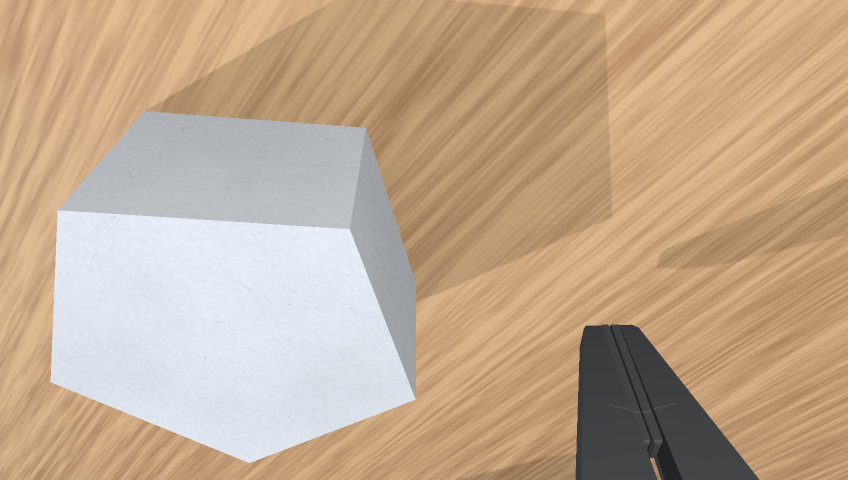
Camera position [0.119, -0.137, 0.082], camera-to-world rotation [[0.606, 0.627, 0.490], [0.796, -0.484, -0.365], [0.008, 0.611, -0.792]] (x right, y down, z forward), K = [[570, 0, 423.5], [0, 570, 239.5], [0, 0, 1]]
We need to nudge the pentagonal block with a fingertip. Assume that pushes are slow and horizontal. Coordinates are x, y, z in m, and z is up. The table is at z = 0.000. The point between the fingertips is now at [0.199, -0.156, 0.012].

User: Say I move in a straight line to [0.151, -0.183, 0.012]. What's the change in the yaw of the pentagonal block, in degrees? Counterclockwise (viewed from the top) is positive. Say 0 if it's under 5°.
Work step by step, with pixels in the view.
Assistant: The push goes from [607, 332] to [305, 233].
In the view, it goes mostly left.
The center of mass is at [251, 288]. Projected to the push's height, it's at [253, 282].
The push's line passes above the center of mass.
Pushing left, above the center of mass, turns it counterclockwise.
Answer: 20
